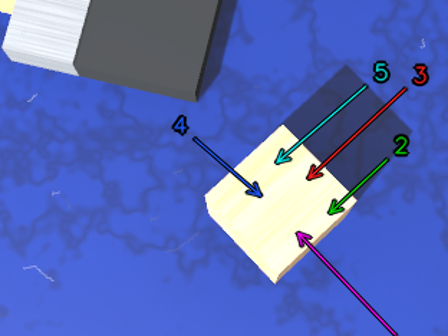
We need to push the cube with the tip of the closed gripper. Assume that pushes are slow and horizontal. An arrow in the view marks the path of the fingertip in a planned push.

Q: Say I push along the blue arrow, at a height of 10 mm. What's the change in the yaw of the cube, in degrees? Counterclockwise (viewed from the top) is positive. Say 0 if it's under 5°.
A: 0
